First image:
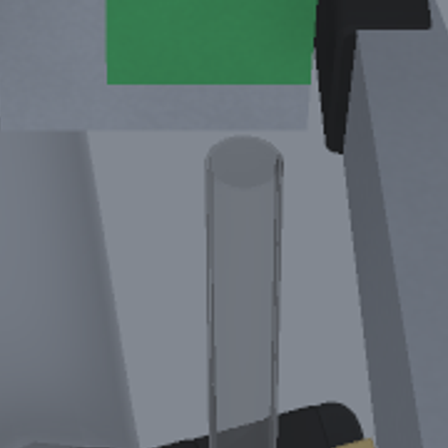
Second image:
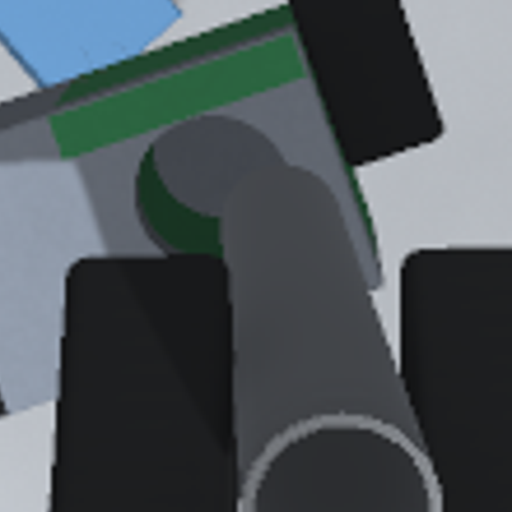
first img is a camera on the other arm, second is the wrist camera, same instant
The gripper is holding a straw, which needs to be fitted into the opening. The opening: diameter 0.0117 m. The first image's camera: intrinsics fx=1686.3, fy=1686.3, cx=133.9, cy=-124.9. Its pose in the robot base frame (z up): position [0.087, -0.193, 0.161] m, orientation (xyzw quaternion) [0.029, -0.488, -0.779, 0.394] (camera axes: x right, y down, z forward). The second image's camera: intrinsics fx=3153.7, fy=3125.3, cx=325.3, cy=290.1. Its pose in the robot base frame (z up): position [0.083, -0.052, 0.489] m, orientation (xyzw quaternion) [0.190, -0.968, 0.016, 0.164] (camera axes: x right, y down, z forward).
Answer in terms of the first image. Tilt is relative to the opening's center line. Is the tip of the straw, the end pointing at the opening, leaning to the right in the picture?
No
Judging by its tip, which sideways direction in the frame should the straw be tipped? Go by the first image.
Right
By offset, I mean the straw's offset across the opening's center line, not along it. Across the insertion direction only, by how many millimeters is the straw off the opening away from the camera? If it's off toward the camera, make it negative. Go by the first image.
+2 mm
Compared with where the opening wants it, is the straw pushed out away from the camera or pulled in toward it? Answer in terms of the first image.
Pushed out
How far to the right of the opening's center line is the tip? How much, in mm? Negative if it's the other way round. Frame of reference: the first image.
5
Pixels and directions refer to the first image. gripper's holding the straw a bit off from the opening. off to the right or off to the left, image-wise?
to the right
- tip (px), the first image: (244, 162)
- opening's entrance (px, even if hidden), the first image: (203, 66)
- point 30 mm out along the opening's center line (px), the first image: (197, 273)
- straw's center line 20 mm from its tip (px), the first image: (243, 290)
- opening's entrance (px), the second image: (213, 193)
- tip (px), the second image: (281, 224)
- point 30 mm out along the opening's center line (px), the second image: (200, 252)
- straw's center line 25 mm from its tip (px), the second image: (293, 280)
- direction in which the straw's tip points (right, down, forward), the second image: [-0.04, -0.16, 0.99]
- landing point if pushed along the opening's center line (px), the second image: (282, 196)
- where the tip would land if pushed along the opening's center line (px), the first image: (249, 54)
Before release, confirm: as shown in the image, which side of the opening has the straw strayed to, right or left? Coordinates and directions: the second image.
Right
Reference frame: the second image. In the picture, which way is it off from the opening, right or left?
right
